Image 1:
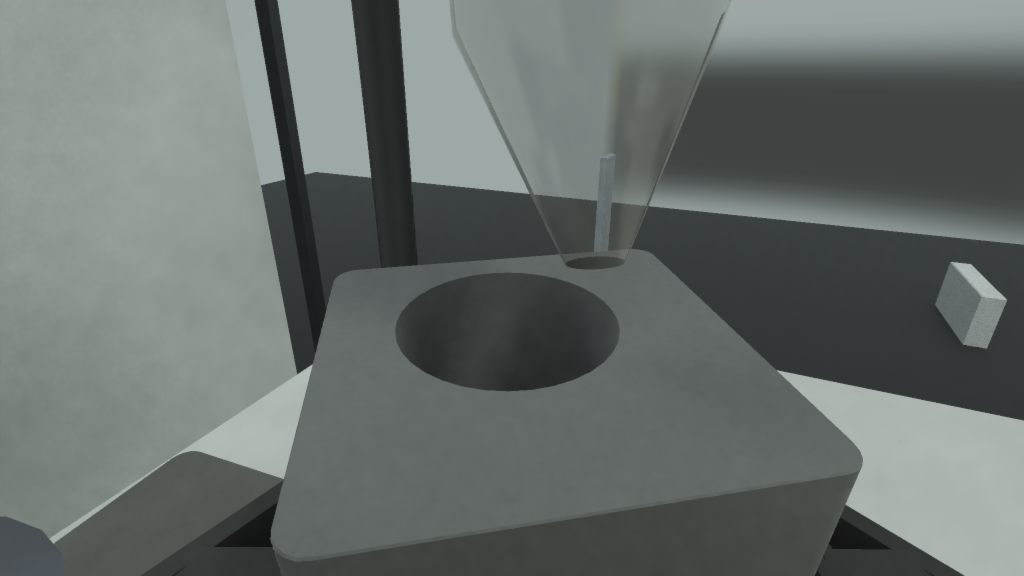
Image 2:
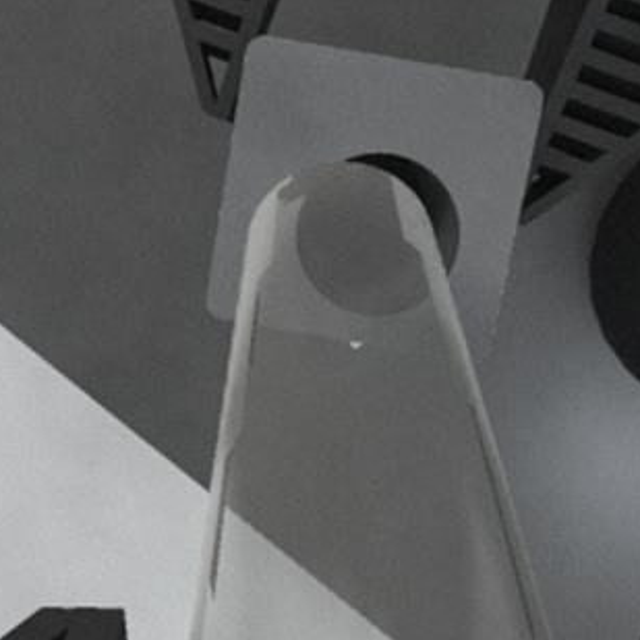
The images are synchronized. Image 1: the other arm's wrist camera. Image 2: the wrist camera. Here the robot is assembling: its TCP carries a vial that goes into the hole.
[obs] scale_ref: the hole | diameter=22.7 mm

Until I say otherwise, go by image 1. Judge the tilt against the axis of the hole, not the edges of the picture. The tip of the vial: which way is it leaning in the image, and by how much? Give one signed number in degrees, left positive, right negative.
-6°
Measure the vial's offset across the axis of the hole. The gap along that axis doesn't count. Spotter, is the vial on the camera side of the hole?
Yes
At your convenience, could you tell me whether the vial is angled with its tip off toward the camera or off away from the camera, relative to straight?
Toward
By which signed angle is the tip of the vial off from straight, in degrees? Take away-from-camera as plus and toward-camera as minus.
-13°
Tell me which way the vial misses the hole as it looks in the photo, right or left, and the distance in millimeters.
Right, 8.1 millimeters
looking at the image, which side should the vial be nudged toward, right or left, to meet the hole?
left
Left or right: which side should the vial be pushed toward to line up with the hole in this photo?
left
